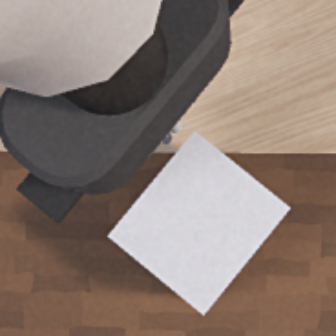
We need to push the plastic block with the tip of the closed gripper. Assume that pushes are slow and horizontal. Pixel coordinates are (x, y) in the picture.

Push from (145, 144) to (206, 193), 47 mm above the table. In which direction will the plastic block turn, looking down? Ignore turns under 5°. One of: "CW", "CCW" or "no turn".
CW
